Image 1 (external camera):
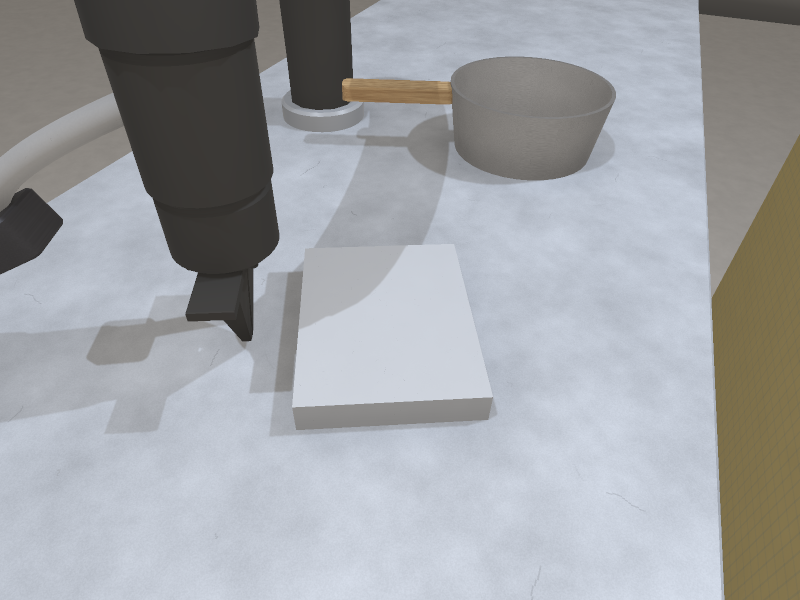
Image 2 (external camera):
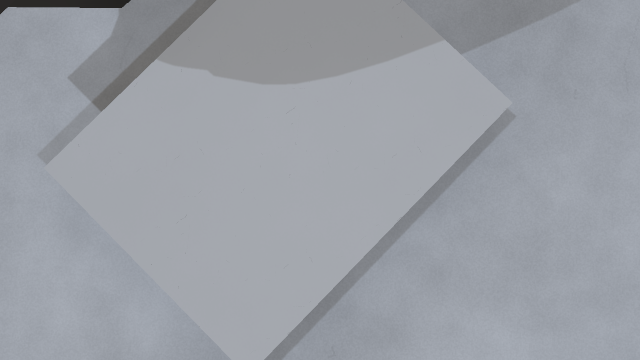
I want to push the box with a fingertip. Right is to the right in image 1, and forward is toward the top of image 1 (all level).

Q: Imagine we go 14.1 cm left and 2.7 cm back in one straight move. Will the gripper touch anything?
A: No
